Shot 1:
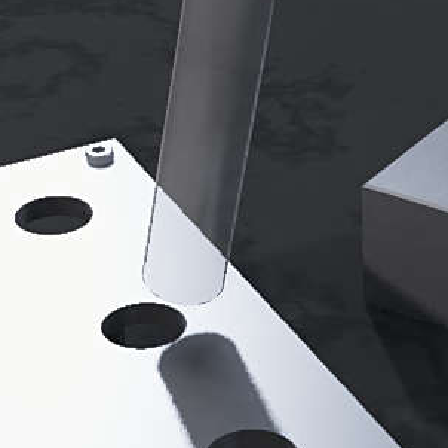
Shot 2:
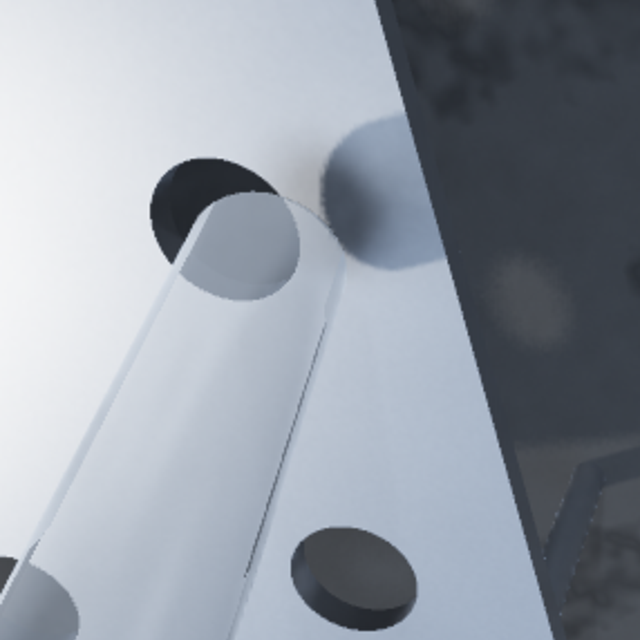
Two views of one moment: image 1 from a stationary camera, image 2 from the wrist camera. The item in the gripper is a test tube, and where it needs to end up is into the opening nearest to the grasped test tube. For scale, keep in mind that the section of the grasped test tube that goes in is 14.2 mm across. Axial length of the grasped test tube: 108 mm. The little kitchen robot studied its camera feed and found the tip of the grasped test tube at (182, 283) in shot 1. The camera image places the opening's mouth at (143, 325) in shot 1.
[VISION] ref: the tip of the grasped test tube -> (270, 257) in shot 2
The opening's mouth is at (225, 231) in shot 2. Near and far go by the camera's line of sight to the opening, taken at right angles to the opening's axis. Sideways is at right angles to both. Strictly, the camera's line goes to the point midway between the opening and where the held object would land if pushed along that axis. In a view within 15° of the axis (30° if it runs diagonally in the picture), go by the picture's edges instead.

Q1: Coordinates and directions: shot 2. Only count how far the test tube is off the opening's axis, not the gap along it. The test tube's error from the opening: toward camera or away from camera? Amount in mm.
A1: Toward camera, 5.6 mm.
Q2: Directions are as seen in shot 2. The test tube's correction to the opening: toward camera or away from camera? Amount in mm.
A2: Away from camera, 5.6 mm.
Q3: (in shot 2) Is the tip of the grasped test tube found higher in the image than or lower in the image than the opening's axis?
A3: Lower
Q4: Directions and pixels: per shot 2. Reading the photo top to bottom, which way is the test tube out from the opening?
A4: Toward the bottom
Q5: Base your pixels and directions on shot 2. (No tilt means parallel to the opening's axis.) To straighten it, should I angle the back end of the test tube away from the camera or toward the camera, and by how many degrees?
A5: Away from the camera, 3 degrees
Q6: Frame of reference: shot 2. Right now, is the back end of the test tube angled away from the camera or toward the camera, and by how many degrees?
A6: Toward the camera, 3 degrees
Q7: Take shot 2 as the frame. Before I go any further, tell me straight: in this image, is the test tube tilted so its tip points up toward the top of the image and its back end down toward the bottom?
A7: Yes
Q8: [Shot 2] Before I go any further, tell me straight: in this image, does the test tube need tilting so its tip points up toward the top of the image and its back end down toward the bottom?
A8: No
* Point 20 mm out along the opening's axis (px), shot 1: (137, 223)
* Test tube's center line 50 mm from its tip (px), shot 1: (224, 26)
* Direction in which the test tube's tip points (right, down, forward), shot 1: [-0.12, 0.86, 0.50]
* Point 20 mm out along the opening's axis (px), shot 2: (133, 311)
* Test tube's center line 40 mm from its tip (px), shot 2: (166, 513)
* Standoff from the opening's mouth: 6.7 mm
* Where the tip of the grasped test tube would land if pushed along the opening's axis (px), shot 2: (296, 232)
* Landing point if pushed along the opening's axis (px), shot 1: (184, 317)
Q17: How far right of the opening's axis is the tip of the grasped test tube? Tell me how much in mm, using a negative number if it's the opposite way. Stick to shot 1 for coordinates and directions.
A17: 6.9
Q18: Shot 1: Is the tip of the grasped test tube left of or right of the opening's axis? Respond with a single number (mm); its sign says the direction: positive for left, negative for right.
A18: -6.9
